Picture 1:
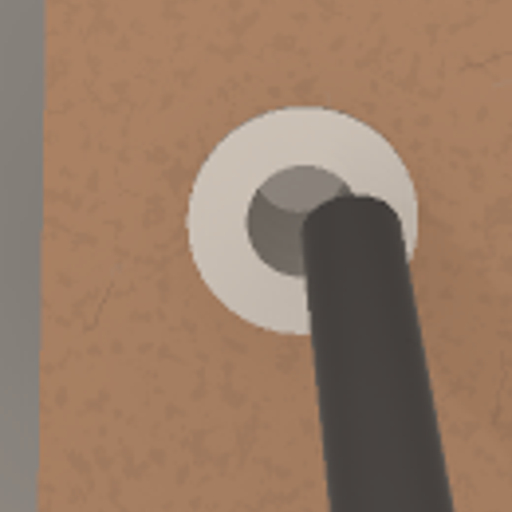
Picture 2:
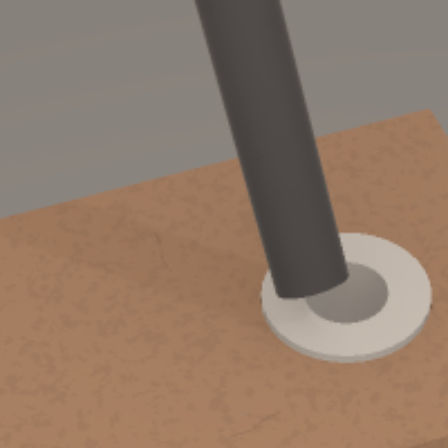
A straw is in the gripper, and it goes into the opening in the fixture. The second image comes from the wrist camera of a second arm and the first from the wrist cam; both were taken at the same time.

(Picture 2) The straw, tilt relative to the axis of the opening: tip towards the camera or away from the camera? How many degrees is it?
27 deg towards
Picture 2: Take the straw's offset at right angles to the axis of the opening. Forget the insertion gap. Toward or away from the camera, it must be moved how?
Away from the camera
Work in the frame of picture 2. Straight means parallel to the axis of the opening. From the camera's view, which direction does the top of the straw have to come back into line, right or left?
Right
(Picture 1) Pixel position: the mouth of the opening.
(303, 221)
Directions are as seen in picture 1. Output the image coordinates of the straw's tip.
(351, 232)
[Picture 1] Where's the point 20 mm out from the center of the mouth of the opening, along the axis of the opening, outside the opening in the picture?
(307, 274)
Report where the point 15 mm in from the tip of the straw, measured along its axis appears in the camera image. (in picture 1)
(369, 357)
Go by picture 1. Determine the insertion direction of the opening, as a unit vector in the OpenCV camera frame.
[-0.10, -0.09, 0.99]
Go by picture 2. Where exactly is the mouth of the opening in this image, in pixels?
(346, 292)
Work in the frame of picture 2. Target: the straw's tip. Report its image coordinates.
(312, 284)
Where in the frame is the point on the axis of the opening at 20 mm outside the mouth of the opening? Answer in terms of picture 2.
(348, 160)
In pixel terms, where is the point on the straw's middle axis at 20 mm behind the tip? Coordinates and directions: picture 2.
(268, 116)
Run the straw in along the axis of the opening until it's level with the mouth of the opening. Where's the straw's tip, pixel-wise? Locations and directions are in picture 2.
(312, 298)
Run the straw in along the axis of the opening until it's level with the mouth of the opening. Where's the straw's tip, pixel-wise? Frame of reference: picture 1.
(350, 227)
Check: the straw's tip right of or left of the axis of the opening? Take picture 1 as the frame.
Right
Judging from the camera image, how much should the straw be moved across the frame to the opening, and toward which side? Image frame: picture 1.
4.2 mm toward the left
